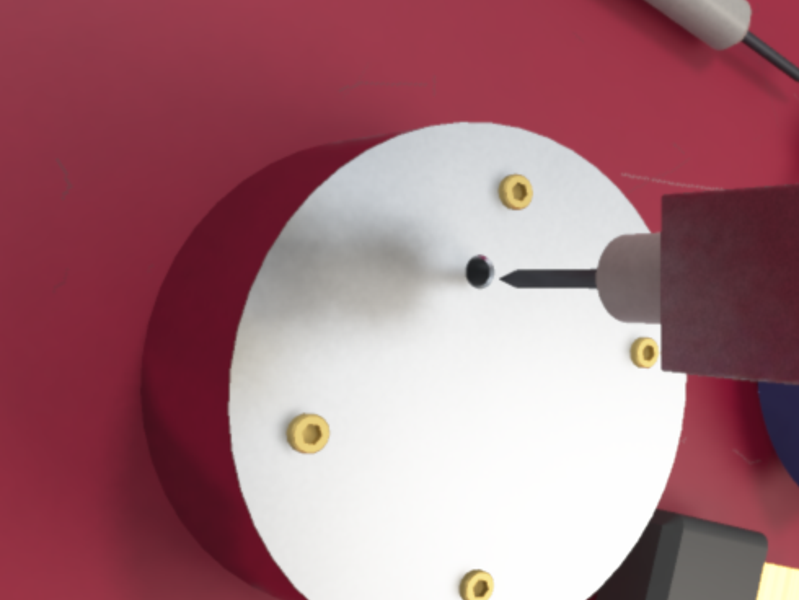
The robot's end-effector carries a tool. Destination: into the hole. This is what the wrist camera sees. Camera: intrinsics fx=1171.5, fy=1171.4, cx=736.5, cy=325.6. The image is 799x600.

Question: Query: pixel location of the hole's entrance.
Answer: (480, 271)

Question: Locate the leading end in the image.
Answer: (499, 278)

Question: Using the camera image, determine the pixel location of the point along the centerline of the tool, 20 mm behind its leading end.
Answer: (617, 278)

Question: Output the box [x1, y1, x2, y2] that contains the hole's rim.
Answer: [467, 257, 491, 286]

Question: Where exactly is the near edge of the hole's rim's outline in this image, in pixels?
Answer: (467, 271)

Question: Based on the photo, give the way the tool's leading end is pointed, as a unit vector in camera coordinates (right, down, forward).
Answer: [-0.75, -0.03, 0.66]

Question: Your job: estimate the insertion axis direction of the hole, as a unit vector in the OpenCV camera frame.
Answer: [-0.72, -0.03, 0.70]

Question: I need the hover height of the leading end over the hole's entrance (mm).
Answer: 1.4 mm

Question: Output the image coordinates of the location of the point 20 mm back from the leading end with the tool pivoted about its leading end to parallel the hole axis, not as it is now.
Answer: (609, 279)

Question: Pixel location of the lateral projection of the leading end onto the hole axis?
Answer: (486, 271)

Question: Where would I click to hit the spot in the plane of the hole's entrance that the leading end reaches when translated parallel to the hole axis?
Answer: (493, 278)

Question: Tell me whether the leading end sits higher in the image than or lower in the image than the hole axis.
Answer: lower

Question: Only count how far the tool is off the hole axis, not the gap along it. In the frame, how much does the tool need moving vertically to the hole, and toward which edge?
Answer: 0.8 mm, toward the top edge

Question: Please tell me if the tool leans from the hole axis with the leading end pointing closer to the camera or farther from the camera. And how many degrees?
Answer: closer, 3°

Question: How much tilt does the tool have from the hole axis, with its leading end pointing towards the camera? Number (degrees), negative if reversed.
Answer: 3

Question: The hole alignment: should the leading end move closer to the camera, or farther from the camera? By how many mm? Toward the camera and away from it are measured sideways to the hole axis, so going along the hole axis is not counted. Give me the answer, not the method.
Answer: closer, 1.8 mm

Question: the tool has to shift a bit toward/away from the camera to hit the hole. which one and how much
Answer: toward, 1.8 mm

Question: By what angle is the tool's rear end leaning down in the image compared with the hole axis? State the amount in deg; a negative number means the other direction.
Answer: 0

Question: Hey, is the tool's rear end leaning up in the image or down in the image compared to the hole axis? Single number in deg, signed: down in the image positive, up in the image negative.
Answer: 0
